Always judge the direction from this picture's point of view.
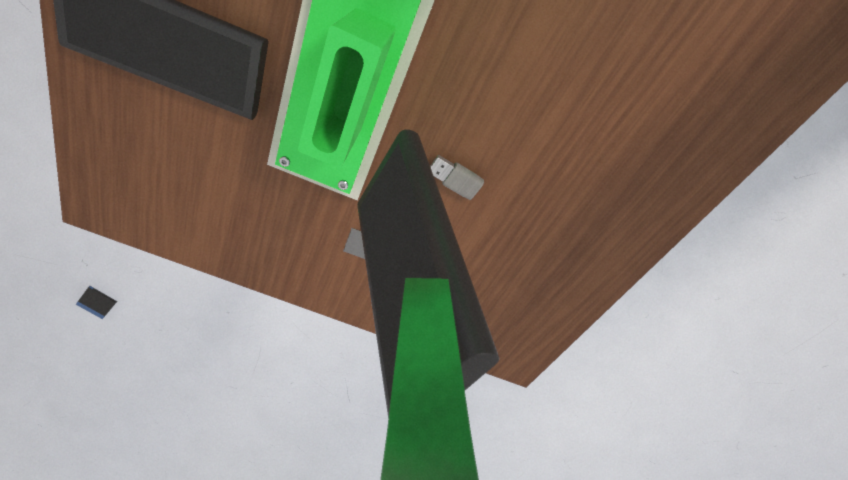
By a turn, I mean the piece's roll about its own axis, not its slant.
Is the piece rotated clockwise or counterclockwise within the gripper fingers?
Clockwise
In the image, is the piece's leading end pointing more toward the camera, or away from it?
Away
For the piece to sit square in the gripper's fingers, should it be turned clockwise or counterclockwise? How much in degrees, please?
28 deg counterclockwise
